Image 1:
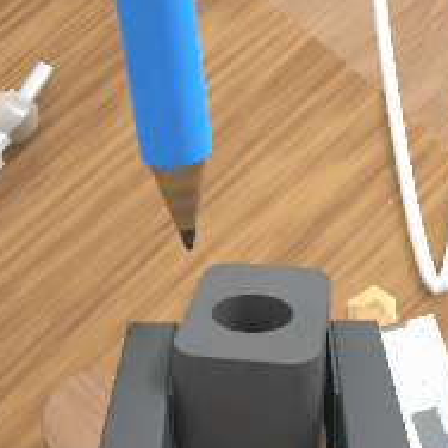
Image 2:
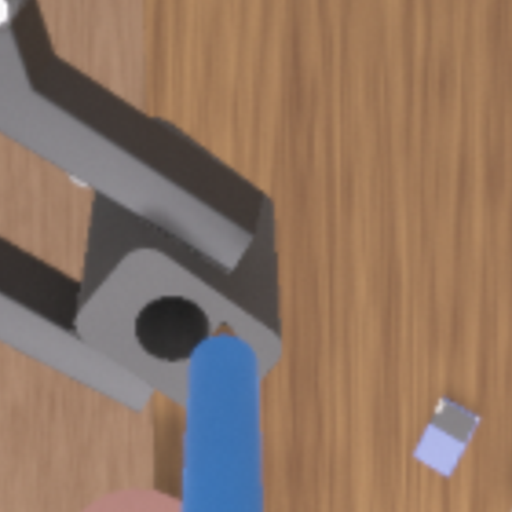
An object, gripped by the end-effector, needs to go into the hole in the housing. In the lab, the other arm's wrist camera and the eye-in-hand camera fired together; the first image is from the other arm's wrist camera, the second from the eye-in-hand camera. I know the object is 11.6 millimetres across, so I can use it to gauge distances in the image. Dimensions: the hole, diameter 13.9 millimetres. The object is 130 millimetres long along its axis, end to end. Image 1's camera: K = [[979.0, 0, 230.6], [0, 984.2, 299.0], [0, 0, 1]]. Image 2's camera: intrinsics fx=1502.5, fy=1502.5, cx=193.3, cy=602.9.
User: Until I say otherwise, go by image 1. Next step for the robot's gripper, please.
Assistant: Swing the object's back end 6° right and 4° to the far side, pivoting on its leading end. Move the object 10 mm right and 5 mm to the near side. Then push it straight in.
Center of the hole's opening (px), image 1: [252, 312]
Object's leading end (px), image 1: [189, 248]
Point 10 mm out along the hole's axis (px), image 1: [253, 258]
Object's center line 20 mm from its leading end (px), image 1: [173, 136]
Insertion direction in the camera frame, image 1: [0.00, 0.89, 0.45]
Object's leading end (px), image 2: [224, 324]
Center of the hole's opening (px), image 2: [172, 329]
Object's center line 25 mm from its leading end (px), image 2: [223, 388]
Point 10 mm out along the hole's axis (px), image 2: [171, 358]
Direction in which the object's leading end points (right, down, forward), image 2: [0.02, -0.57, 0.82]
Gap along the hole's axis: 10 mm
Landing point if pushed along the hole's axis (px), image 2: [224, 296]
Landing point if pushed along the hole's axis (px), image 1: [190, 299]
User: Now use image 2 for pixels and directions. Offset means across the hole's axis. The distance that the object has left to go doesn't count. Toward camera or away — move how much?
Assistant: 7 mm away from the camera.
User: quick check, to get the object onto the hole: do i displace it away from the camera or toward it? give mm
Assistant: away from the camera, 7 mm
